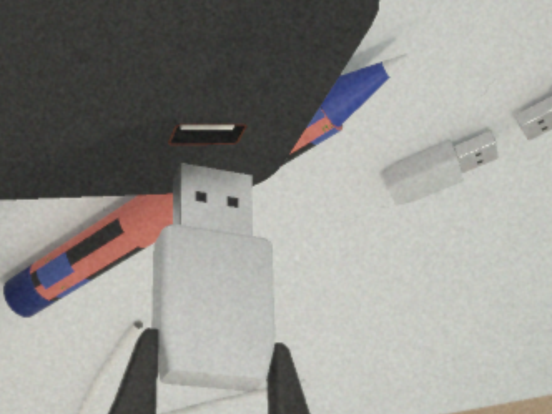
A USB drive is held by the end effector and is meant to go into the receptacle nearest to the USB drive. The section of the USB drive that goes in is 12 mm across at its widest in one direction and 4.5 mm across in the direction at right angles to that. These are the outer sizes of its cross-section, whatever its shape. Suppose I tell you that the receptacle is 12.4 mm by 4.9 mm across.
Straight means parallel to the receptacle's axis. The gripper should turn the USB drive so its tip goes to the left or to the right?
So the tip goes to the left.

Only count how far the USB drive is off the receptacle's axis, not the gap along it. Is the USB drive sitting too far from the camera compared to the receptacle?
No

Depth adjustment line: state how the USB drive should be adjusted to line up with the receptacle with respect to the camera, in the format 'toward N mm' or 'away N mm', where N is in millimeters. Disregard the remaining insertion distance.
away 5 mm

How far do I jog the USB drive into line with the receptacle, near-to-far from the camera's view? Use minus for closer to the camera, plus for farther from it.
+5 mm

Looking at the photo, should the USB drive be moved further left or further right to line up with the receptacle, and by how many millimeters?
Further right, 1 mm

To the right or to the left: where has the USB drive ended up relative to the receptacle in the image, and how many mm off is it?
To the left, 1 mm

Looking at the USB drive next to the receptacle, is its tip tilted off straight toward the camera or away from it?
Its tip is tilted off away from the camera.

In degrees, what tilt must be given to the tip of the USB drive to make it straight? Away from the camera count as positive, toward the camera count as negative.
-2°

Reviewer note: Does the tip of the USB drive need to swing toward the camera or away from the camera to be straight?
The tip needs to swing 2° toward the camera.
